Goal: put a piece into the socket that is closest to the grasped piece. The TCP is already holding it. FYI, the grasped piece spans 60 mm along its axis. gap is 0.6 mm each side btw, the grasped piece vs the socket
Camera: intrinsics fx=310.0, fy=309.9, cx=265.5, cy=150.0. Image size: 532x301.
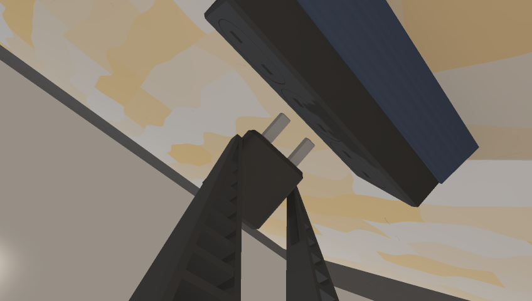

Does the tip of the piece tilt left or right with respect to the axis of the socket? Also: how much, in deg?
0°

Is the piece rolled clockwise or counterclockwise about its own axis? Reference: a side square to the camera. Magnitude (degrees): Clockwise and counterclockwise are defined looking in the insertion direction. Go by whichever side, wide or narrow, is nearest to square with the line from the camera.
Clockwise, 27°

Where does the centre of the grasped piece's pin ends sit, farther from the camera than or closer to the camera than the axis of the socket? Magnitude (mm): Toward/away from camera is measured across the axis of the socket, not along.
Can't tell exactly from this view: probably between 3.0 mm closer and 9.0 mm farther. I'd look again from closer, or from another side.

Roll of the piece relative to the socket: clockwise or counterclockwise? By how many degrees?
0°

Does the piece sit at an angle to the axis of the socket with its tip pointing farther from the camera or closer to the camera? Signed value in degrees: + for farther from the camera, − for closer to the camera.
0
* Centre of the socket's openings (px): (310, 115)
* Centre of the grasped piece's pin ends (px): (298, 129)
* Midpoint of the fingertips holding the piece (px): (266, 163)
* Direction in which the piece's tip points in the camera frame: [0.66, -0.75, 0.02]
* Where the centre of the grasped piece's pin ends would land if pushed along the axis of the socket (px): (310, 115)
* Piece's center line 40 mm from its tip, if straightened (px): (251, 182)
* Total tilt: 0°
